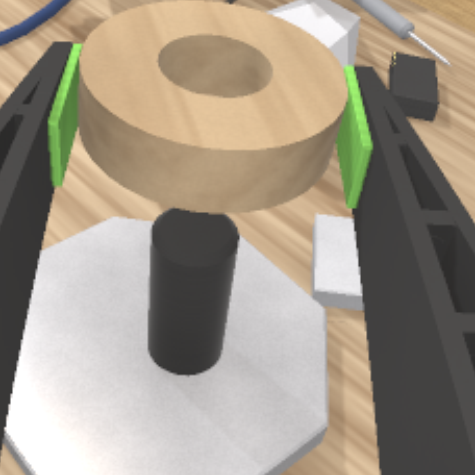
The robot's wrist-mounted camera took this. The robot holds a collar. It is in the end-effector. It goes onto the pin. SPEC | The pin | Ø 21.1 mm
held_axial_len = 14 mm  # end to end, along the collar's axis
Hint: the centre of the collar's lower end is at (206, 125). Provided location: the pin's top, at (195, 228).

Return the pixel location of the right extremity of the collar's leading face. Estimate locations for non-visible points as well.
(331, 141)

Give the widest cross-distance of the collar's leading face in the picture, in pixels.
255 px

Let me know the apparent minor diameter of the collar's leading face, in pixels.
154 px

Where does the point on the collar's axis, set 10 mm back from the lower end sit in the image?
(212, 83)

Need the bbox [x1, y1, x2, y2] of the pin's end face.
[159, 203, 231, 254]

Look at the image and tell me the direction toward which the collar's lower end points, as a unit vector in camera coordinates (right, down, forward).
[-0.13, 0.78, 0.61]

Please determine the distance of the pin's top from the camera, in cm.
17.8 cm

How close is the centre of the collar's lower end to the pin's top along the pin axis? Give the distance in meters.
0.0354 m

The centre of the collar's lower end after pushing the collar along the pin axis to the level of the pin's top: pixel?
(194, 248)

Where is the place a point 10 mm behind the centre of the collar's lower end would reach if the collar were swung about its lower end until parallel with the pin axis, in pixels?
(210, 83)

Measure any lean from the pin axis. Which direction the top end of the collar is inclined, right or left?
It is inclined to the right.

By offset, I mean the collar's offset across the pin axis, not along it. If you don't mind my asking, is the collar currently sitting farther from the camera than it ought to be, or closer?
closer

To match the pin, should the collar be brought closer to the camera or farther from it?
Farther

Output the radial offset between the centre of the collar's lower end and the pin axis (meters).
0.0066 m
